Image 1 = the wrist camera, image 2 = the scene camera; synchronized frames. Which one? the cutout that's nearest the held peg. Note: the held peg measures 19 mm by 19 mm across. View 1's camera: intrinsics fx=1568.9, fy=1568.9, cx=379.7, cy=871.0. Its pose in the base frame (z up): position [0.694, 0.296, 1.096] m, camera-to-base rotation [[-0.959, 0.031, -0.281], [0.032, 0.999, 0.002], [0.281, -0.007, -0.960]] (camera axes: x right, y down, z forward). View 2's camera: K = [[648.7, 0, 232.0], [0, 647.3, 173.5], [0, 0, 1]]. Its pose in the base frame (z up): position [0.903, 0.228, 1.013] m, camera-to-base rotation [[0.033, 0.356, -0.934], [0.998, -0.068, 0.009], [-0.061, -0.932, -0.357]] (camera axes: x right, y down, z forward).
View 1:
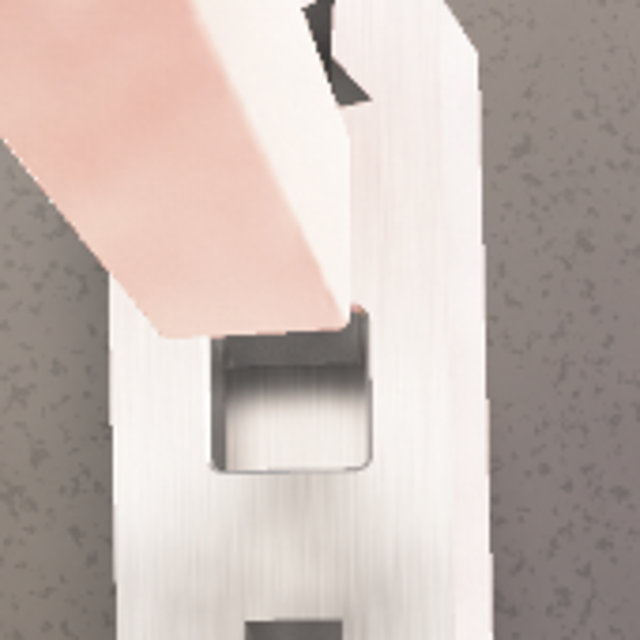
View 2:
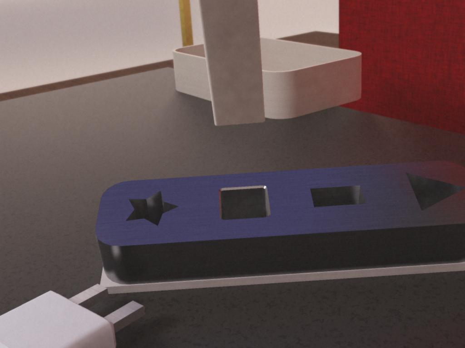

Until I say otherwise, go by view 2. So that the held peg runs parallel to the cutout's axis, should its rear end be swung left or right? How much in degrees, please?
right, 2 deg
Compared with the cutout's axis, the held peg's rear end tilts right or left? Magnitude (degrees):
left, 2 deg
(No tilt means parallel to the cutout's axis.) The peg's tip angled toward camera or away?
away
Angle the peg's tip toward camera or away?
toward
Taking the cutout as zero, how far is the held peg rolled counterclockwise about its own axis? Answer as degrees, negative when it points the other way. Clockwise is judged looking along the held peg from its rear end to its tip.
-1
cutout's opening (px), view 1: (287, 389)
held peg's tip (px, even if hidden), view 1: (254, 239)
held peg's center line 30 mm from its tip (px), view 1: (162, 74)
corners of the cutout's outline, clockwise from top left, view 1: (207, 312), (364, 308), (368, 465), (211, 469)
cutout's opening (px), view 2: (243, 202)
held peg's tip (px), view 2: (239, 108)
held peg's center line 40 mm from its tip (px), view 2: (230, 19)
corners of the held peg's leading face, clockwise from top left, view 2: (215, 95), (261, 91), (263, 122), (216, 125)
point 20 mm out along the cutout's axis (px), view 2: (241, 164)
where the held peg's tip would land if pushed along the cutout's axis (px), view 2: (244, 202)
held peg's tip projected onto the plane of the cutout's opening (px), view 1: (284, 389)
